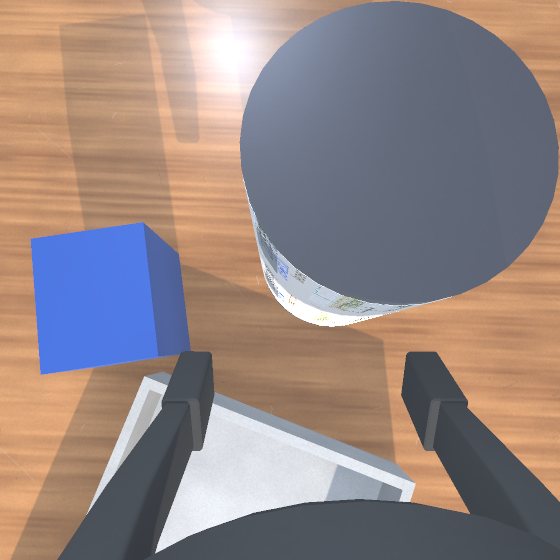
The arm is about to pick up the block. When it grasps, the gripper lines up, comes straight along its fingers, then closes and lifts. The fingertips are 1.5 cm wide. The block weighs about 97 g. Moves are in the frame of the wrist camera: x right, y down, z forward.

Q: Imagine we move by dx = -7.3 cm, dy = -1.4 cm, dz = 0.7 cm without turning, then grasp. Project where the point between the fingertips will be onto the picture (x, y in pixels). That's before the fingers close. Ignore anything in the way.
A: (95, 329)

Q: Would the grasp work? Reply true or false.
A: true

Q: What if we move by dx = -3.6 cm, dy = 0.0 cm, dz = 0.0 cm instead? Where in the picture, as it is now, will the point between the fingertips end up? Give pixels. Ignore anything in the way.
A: (201, 374)

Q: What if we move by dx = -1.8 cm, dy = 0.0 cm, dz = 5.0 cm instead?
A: (261, 350)

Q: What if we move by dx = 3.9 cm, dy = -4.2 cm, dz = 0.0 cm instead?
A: (425, 247)

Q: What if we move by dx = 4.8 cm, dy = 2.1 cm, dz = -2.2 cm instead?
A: (483, 466)

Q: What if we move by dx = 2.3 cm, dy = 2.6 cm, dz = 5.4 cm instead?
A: (350, 405)

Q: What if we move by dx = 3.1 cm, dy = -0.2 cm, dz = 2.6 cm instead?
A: (383, 355)
